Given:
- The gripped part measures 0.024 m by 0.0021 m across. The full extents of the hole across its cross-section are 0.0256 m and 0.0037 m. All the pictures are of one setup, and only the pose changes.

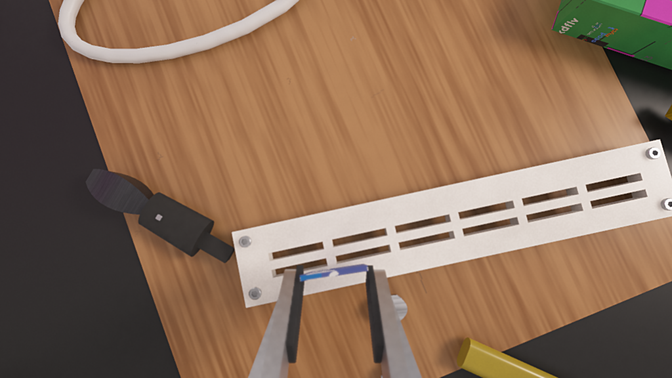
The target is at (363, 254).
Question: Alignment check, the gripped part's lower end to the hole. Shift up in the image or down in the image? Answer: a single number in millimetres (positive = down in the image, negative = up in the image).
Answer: -6.9
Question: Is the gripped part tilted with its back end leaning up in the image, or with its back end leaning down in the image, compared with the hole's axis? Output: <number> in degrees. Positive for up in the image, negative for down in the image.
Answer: 8
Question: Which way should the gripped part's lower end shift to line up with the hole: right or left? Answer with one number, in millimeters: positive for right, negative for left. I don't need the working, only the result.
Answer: 11.6
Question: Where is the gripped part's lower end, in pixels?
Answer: (337, 270)

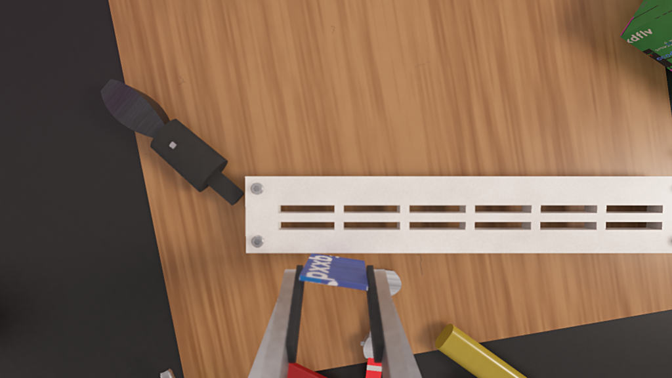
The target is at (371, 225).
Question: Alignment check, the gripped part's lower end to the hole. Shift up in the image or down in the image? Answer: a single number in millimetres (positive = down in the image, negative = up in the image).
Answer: -14.8
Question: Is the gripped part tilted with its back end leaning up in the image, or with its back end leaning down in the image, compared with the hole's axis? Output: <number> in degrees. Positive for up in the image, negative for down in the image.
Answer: -1
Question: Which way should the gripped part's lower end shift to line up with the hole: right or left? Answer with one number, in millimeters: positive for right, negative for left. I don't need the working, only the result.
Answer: 15.4
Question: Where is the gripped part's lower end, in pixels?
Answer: (337, 258)

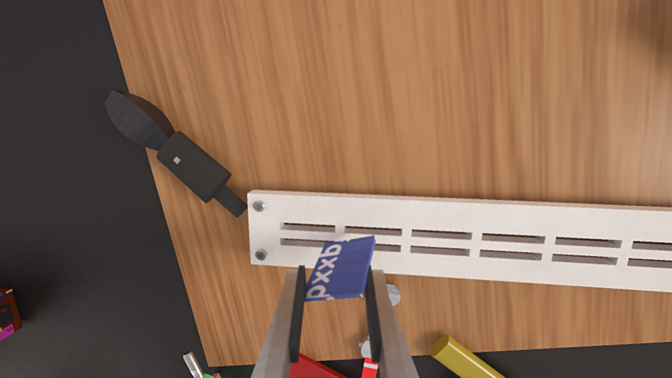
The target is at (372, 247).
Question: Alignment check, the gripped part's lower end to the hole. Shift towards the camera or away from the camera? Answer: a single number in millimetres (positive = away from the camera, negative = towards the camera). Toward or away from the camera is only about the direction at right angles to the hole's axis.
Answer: 3.5
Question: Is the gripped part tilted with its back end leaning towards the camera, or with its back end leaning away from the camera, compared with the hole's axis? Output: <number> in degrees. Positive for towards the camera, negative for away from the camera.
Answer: -18
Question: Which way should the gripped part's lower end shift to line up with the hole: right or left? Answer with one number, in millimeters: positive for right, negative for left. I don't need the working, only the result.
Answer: 9.9
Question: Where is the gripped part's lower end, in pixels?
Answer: (349, 240)

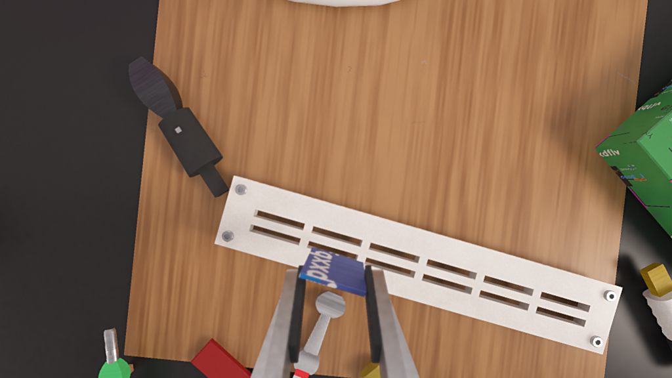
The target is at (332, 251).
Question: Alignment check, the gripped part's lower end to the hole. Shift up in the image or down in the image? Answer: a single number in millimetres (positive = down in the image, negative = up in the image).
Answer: 0.3
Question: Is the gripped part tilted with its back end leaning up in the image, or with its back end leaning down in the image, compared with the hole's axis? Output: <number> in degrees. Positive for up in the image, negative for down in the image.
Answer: -5
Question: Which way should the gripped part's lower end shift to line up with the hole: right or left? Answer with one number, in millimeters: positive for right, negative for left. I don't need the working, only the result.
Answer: -2.0
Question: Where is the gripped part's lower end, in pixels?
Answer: (337, 256)

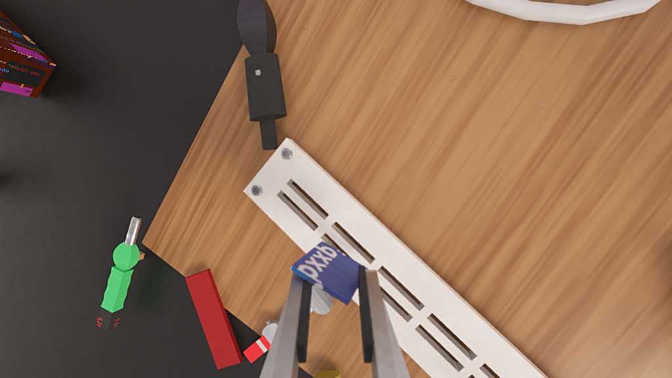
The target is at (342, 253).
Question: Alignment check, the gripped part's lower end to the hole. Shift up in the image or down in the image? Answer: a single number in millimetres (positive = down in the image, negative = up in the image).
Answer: 0.5
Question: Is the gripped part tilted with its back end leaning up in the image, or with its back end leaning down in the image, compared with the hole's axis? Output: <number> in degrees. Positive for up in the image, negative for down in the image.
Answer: -5
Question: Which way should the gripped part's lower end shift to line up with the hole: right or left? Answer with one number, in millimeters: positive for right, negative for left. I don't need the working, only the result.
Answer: -2.1
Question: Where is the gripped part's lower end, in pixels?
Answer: (343, 256)

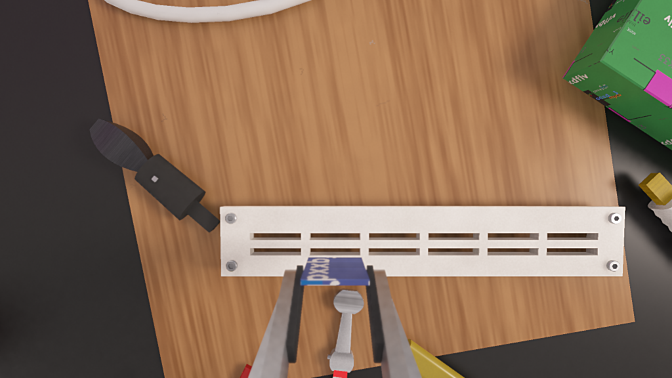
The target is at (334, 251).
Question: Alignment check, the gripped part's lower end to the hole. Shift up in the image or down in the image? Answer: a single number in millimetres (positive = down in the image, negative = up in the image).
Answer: 0.0
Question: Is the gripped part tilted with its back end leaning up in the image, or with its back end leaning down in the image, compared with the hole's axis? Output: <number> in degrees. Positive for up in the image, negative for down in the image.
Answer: 0
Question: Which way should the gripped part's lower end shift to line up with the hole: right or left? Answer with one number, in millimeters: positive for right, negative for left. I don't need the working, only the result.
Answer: 0.0
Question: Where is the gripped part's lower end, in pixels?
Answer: (334, 259)
